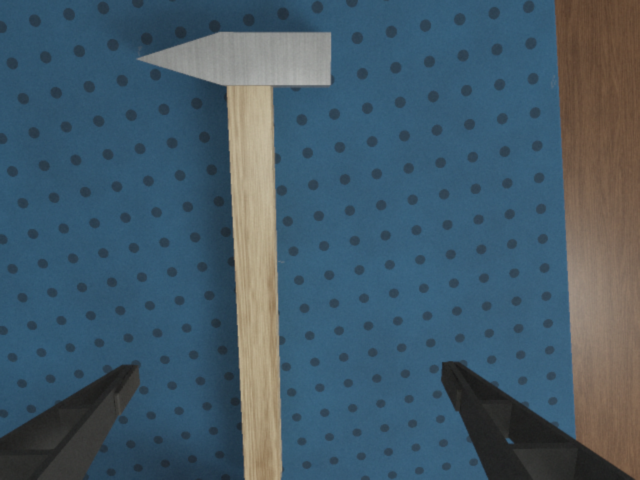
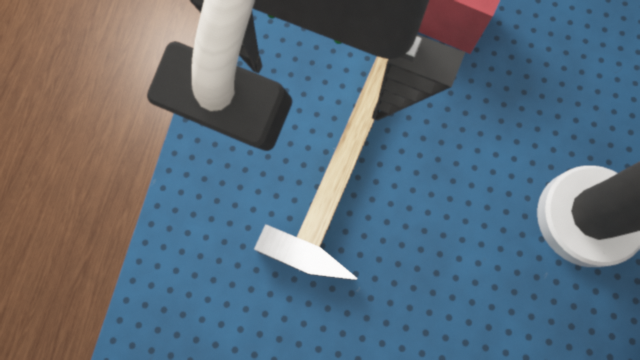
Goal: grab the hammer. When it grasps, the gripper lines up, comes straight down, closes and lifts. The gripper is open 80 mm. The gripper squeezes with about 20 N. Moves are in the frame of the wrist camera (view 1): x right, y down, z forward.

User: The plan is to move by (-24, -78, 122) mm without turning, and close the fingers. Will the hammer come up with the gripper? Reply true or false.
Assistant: true
